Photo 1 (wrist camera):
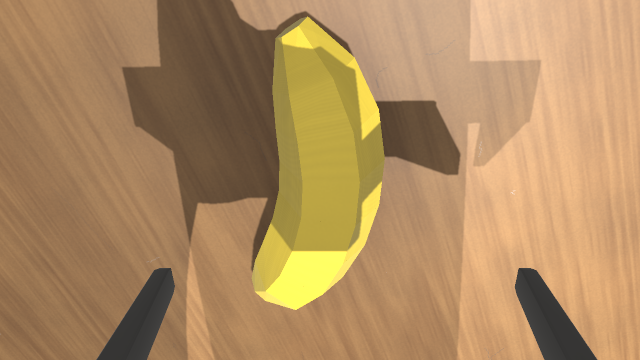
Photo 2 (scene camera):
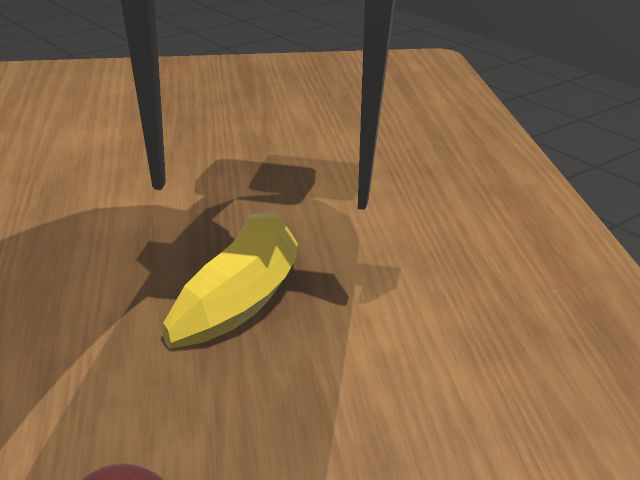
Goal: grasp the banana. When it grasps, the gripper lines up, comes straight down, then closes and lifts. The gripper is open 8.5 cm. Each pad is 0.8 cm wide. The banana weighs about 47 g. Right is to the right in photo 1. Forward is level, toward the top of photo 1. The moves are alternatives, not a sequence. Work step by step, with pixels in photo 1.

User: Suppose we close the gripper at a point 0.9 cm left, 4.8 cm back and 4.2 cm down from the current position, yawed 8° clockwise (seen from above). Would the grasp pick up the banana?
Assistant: Open fingertips: (198, 291) and (428, 316)
Their height above the table: 0.9 cm
Way in: clear.
The fingers overlap it by 0.6 cm from their tips.
They only catch its edge, so the first finger pushes it aside.
Answer: No.

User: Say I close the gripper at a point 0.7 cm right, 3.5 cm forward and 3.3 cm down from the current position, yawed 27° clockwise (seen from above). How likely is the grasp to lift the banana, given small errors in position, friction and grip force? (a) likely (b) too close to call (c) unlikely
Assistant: Open fingertips: (224, 26) and (502, 160)
Their height above the table: 1.8 cm
Way in: clear.
The fingers overlap it by 0.5 cm from their tips.
They meet a corner or a slope.
That's too steep for friction to hold.
Answer: c

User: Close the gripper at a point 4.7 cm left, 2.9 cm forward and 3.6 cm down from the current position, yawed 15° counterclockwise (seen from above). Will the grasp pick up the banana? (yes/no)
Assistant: Open fingertips: (50, 148) and (322, 72)
Their height above the table: 1.5 cm
Way in: a finger hits the banana at (326, 92).
Answer: no

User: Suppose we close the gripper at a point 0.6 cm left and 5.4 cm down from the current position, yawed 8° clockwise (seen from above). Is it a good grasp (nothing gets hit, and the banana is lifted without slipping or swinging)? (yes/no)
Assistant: Open fingertips: (201, 159) and (448, 187)
Their height above the table: -0.3 cm
Way in: a finger hits the table at (452, 184).
Answer: no

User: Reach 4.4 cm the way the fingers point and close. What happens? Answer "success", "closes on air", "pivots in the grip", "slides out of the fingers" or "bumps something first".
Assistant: Open fingertips: (211, 189) and (474, 187)
Their height above the table: 0.7 cm
Way in: clear.
The fingers overlap it by 2.0 cm from their tips.
Width at the pads: 3.2 cm
Once gripped, the pads press on it about 5° from head-on.
Weight: about 47 g
Center of mass: (317, 194), 0.4 cm horizontally from the middle of where it's gripped
The pads can hold that.
Answer: success
